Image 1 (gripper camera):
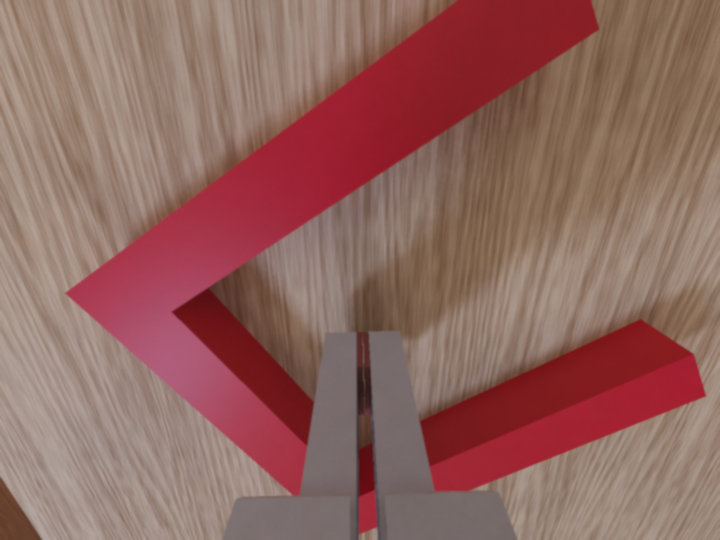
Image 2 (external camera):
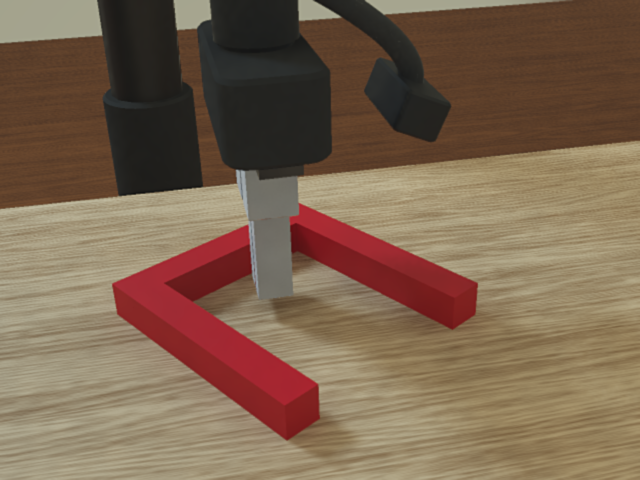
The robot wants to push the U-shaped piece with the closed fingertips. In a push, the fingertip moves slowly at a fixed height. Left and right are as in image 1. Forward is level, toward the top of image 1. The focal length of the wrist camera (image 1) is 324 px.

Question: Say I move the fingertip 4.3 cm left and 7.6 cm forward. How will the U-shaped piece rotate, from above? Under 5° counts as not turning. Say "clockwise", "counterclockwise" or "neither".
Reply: neither
